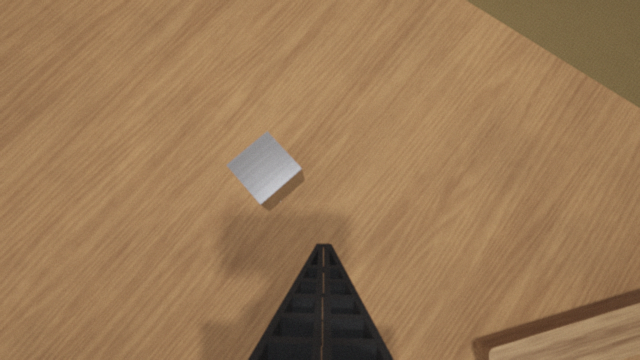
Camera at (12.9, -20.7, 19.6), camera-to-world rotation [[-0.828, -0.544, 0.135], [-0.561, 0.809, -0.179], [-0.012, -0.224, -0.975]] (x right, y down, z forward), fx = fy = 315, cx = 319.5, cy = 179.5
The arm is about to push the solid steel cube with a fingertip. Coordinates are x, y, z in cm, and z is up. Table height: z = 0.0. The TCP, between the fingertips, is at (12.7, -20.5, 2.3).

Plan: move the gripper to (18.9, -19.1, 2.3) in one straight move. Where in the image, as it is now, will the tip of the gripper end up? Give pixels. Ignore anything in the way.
(216, 215)

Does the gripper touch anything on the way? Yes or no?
No
